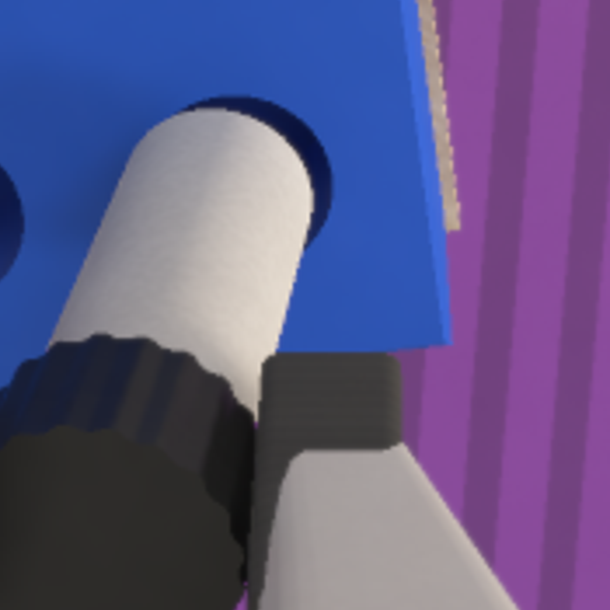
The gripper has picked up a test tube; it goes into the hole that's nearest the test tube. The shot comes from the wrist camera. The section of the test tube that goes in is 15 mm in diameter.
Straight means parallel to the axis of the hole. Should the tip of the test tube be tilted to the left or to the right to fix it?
The tip should be tilted to the left.
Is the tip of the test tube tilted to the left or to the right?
The tip is tilted to the right.
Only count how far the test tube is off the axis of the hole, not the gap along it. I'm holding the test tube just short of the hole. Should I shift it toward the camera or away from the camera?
I should shift it away from the camera.
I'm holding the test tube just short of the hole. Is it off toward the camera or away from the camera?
It's off toward the camera.
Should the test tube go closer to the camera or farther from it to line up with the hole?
Farther
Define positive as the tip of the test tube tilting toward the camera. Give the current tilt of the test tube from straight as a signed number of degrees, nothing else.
4
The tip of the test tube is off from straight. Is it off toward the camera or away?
toward
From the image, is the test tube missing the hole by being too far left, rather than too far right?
Yes
